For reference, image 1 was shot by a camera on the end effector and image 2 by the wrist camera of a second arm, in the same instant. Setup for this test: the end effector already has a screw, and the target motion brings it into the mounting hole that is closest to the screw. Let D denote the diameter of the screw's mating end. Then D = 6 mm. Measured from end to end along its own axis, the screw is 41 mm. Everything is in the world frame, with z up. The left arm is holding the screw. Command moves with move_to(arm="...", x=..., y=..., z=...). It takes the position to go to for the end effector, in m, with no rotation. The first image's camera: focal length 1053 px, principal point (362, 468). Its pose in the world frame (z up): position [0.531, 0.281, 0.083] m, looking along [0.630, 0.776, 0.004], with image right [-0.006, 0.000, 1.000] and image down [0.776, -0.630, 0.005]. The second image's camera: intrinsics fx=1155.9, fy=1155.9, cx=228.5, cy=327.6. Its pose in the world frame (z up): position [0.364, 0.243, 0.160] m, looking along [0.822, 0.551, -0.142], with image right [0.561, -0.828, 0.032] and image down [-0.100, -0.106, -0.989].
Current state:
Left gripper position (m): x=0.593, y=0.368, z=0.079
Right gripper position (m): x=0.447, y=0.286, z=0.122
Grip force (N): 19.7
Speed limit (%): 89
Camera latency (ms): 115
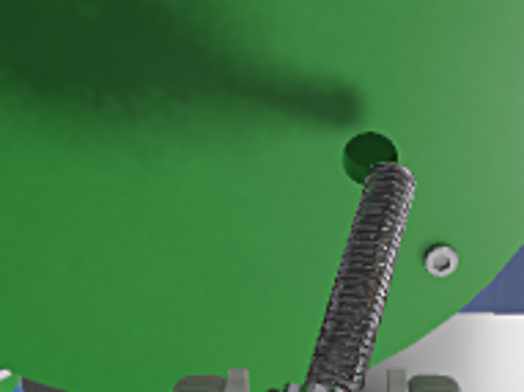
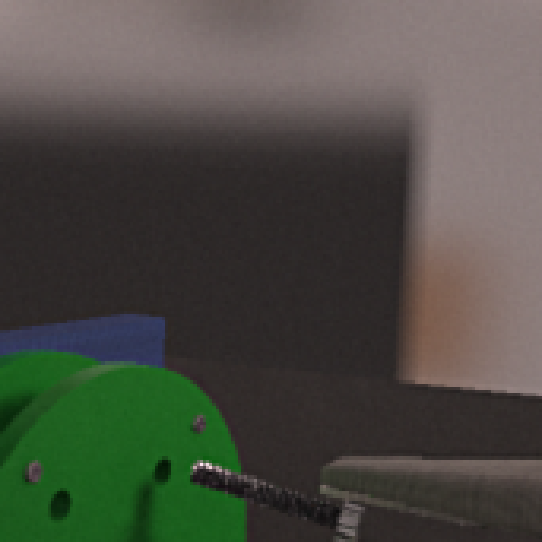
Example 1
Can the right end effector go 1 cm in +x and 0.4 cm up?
move_to(arm="right", x=0.457, y=0.286, z=0.126)
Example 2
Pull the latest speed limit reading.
89%
